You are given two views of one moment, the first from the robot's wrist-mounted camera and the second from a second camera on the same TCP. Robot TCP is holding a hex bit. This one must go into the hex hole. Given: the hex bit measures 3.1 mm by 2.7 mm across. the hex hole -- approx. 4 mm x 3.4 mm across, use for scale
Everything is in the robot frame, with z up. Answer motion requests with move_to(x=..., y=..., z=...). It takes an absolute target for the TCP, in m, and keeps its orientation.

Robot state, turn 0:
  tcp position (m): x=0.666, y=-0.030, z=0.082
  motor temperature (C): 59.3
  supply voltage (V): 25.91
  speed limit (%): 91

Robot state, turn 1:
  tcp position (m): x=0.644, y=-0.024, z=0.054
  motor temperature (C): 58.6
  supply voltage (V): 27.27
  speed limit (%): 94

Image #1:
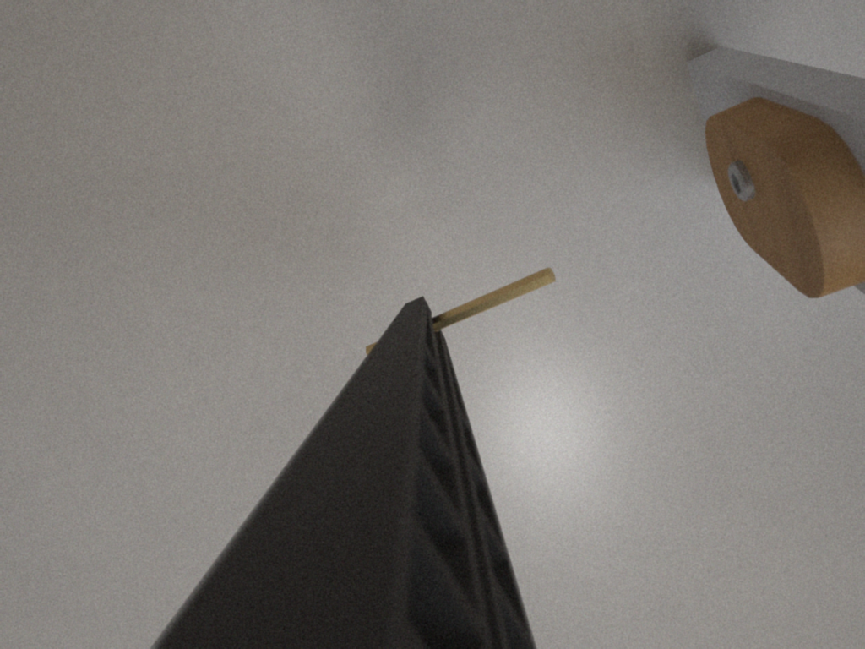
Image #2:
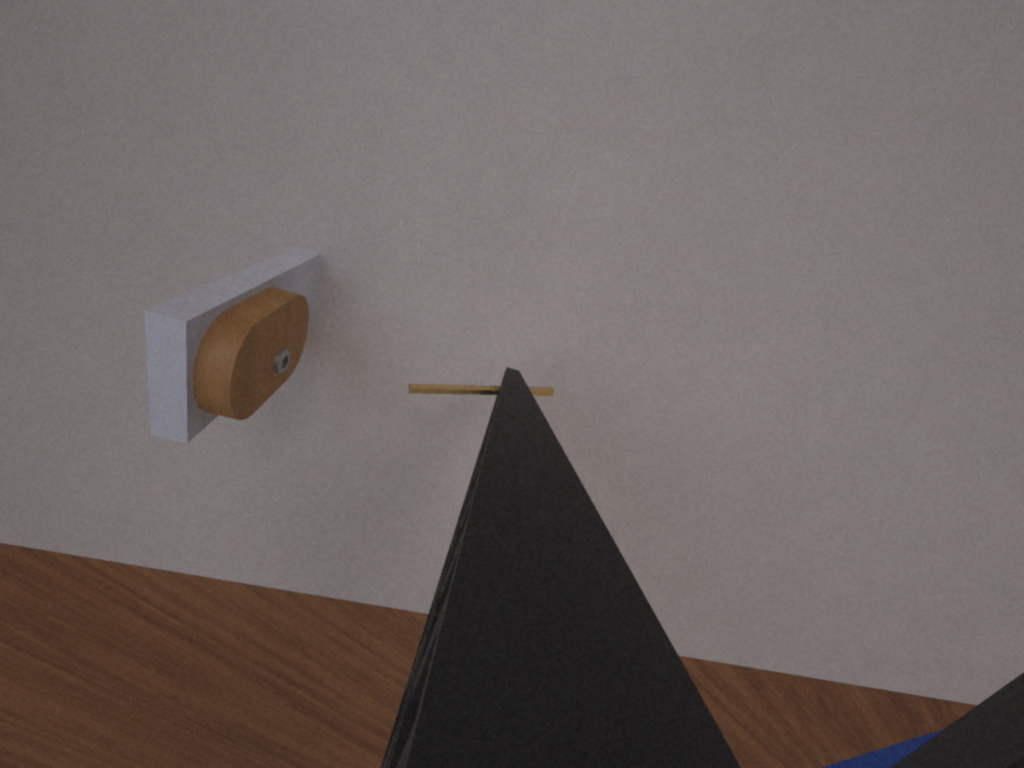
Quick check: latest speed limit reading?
94%

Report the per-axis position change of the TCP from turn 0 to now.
x=-0.022, y=0.006, z=-0.028
